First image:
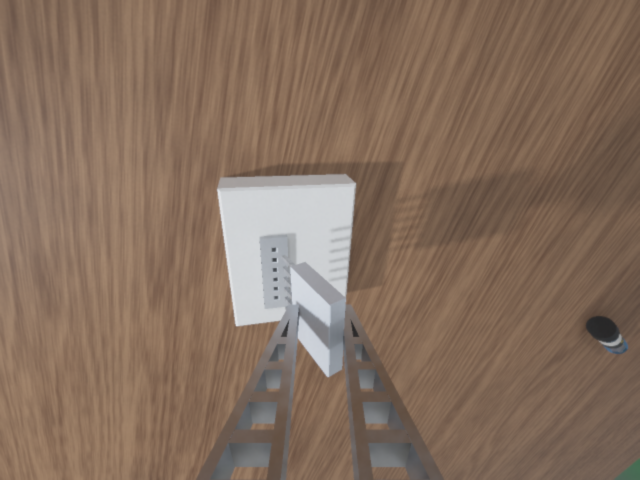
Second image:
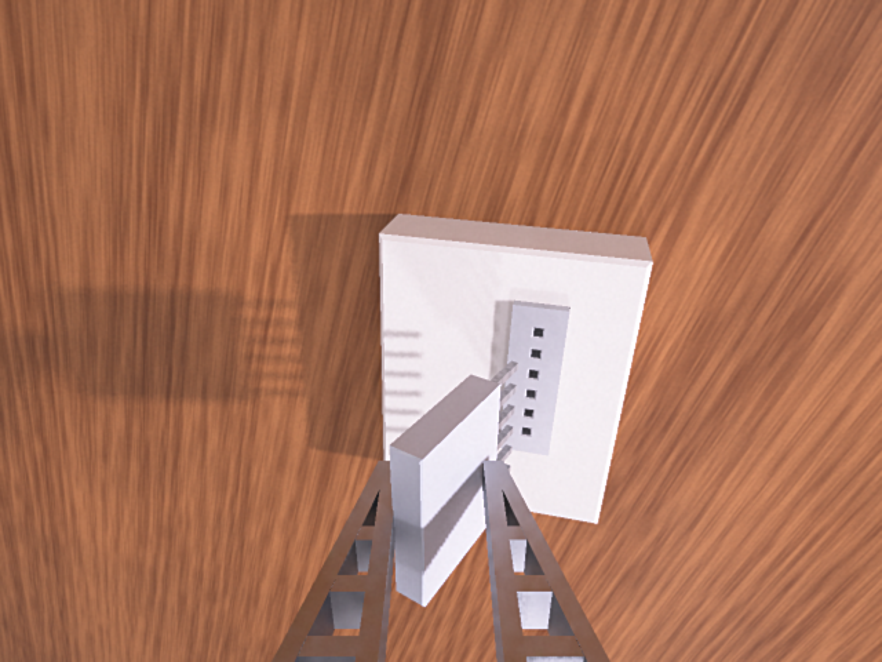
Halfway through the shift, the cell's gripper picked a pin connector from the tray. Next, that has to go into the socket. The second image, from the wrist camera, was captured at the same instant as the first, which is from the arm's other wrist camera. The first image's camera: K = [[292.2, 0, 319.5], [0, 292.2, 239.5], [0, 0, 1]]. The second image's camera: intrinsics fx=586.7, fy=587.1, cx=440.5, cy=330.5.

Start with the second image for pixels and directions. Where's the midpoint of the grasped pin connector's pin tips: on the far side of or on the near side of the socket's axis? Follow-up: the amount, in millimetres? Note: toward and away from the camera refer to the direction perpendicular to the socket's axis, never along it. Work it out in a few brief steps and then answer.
The second image: leading end at (511, 418), socket at (531, 384)
The first image: leading end at (285, 283), socket at (275, 275)
Let g be the gap along the axis, d the offset away from the second image's camera, and s the offset to the right in the second image
s ≈ -3.1 mm
In the second image it looks 7.5 mm out along the axis: 0.54 g + 0.84 d + 0.02 s = 7.5
In the first image it looks 3.9 mm out along the axis: 0.56 g - 0.82 d - 0.11 s = 3.9
Solving: g = 10.1 mm, d = 2.5 mm
Answer: far side, 2.5 mm

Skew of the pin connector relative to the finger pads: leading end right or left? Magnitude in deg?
right, 33 degrees

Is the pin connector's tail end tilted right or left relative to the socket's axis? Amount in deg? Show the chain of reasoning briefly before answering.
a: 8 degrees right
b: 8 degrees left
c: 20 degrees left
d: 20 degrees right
Leading end at (511, 418)
30 mm back along its center line: (429, 508)
If it were straight, that would be at (490, 527)
The difference has a component of 64.3 px left
At about 6.14 px/mm, that's 64.3 / 6.14 = 10.5 mm
Its tail end leans asin(10.5 / 30) = 20° that way, so its leading end points right
Answer: c

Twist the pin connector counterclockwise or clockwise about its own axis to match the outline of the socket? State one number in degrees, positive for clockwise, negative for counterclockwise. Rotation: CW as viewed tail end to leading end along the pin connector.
2

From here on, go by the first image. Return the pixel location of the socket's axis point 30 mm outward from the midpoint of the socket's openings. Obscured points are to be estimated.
(282, 322)

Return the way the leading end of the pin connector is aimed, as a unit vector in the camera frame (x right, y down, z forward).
[-0.54, -0.39, 0.74]

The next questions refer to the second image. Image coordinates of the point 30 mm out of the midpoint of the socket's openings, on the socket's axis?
(517, 477)

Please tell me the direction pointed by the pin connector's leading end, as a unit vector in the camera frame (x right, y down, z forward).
[0.54, -0.39, 0.75]

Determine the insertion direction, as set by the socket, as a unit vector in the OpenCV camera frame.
[0.22, -0.45, 0.87]

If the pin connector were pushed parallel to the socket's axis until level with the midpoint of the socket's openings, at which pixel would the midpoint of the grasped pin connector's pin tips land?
(516, 391)

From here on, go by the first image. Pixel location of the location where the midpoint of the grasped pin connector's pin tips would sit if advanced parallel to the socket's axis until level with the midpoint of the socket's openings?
(282, 270)
